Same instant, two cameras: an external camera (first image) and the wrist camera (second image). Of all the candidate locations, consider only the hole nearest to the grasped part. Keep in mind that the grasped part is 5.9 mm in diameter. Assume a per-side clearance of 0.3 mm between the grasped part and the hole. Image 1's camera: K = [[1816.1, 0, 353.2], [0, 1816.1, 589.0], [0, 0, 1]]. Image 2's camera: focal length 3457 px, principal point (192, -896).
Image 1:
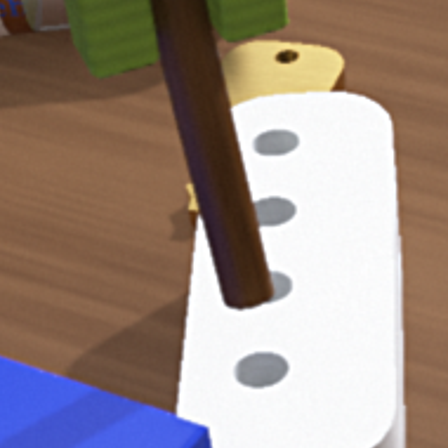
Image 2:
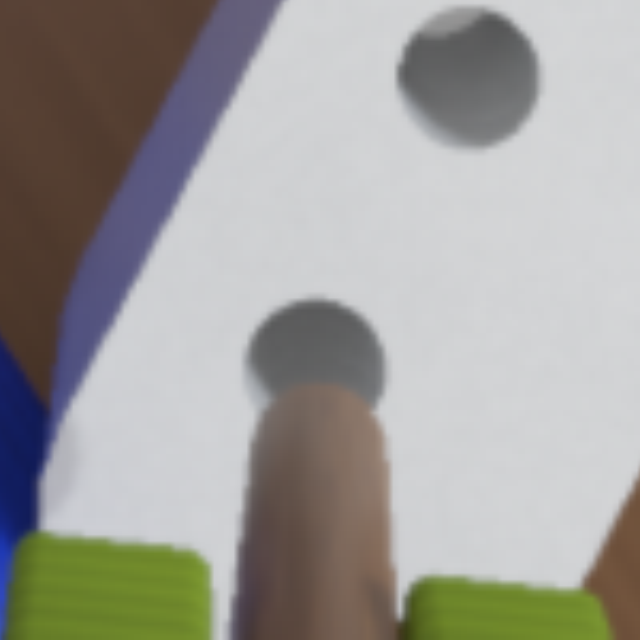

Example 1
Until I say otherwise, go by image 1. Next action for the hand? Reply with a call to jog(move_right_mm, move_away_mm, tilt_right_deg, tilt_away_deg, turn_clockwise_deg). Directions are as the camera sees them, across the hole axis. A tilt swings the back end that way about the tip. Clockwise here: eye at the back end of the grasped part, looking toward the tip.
jog(0.2, 0.1, 5, -6, 0)
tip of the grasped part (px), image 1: (248, 295)
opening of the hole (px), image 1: (261, 369)
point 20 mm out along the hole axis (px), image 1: (239, 224)
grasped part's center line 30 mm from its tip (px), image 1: (184, 37)
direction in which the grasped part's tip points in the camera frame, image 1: [0.17, 0.73, 0.66]
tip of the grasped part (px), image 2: (318, 455)
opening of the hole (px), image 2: (315, 371)
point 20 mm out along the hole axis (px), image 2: (332, 539)
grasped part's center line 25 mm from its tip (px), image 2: (314, 614)
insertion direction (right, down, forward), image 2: [0.00, 0.03, 1.00]
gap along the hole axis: 10.7 mm
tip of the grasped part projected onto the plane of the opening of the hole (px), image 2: (310, 370)
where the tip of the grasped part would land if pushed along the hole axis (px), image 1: (259, 370)
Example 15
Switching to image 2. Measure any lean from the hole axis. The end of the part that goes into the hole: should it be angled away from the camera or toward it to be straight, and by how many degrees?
Toward the camera, 8°
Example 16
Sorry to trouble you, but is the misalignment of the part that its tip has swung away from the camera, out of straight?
Yes
